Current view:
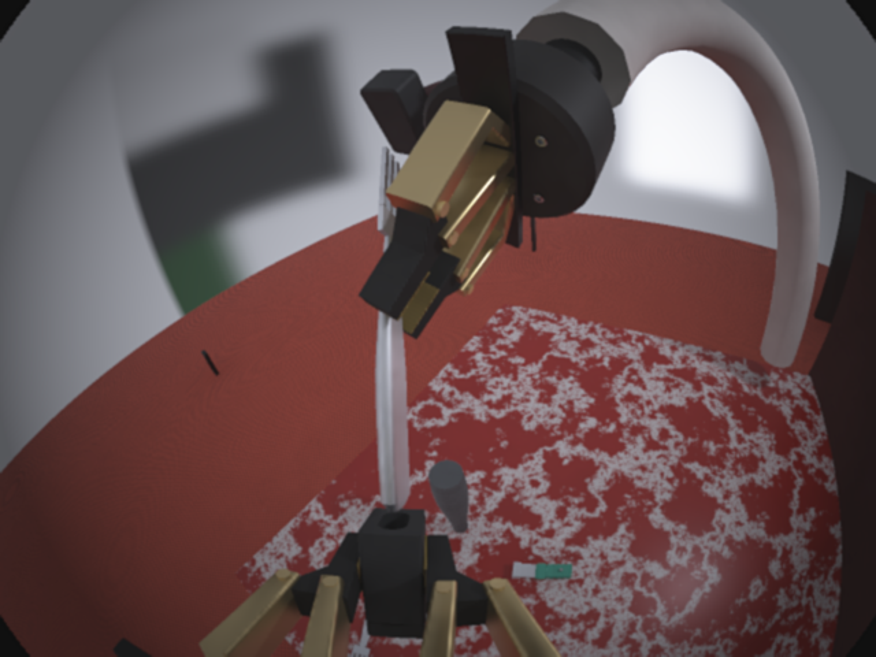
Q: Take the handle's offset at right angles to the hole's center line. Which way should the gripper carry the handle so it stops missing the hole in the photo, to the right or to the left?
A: It should carry it to the left.

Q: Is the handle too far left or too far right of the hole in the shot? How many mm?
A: Right, 1 mm

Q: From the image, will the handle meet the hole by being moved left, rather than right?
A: Yes

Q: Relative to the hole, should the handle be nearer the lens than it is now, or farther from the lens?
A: Nearer

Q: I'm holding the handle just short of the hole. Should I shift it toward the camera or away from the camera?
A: I should shift it toward the camera.

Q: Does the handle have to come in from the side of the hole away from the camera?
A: Yes

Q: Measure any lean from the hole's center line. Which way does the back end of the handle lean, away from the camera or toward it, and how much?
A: Toward the camera, 6 degrees.

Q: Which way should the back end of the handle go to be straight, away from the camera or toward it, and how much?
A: Away from the camera, 6 degrees.

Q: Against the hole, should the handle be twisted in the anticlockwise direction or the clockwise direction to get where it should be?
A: anticlockwise
